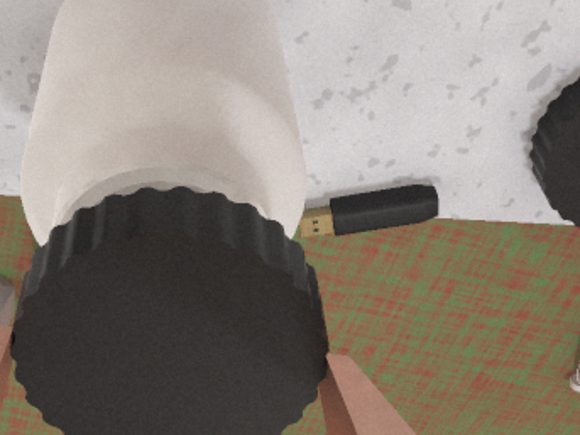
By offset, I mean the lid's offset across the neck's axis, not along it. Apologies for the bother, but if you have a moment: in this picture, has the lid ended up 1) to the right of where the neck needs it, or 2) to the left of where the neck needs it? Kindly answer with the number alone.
1
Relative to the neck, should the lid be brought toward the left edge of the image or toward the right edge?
It should be brought toward the left edge.
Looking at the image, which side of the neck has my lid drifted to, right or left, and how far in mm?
Right, 2 mm
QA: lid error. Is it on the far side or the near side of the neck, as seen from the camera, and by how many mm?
Near side, 14 mm
